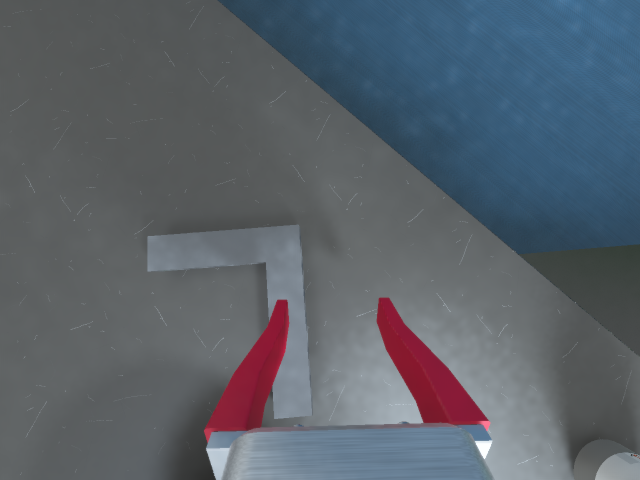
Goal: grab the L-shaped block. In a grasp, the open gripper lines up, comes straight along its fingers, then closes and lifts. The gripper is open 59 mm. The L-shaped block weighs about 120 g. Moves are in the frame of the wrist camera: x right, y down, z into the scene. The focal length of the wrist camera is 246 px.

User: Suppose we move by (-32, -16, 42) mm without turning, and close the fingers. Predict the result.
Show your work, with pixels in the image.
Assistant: Open fingertips: (256, 277) and (327, 276)
Their height above the table: 12 mm
Way in: clear.
The fingers overlap it by 14 mm from their tips.
Width at the pads: 28 mm
Once gripped, the pads press on it head-on.
Weight: about 120 g
Center of mass: (257, 289)
The pads can hold that.
Answer: It's held firmly, and lifts cleanly.

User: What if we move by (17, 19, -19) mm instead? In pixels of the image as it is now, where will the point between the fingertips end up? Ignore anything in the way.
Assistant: (363, 352)

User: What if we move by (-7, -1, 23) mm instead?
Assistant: (322, 300)
